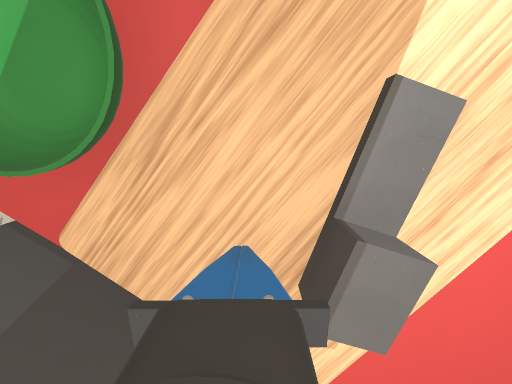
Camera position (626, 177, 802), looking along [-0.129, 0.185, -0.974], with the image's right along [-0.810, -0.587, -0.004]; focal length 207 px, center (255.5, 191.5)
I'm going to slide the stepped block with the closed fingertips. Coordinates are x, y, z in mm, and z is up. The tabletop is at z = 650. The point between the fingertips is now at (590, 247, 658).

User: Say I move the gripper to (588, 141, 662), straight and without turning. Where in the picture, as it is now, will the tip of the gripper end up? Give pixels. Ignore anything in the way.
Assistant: (337, 132)

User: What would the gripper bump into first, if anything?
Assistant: Nothing

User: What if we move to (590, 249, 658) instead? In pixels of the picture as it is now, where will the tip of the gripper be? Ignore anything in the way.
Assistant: (239, 250)

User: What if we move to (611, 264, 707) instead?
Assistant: (184, 295)
